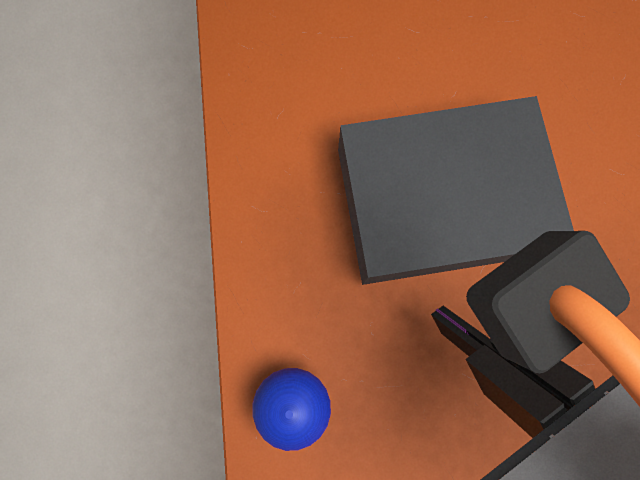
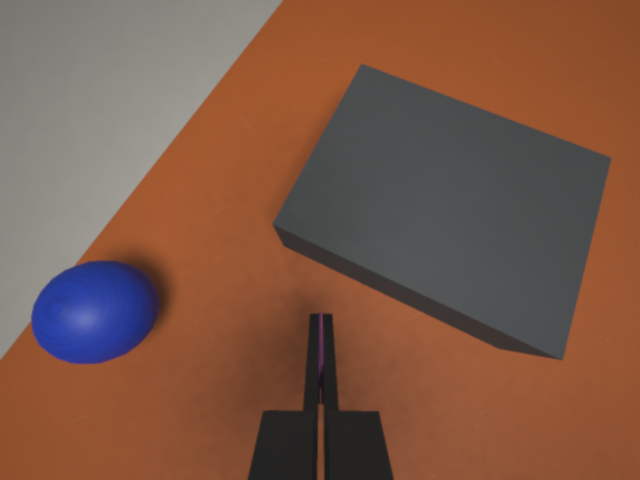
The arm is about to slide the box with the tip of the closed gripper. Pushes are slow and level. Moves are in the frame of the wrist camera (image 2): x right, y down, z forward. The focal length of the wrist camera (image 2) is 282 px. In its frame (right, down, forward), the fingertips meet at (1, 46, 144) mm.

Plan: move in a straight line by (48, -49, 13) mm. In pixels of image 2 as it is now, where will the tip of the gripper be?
(406, 233)

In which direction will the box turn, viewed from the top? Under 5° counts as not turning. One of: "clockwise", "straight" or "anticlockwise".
straight

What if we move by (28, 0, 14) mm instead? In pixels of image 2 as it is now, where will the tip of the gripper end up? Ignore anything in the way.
(370, 321)

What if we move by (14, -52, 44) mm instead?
(342, 231)

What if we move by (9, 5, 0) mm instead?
(339, 338)

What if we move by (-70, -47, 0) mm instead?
(183, 238)

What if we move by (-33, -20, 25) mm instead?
(266, 283)

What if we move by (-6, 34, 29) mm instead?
(311, 369)

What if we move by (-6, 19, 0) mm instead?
(309, 366)

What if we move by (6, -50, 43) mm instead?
(330, 233)
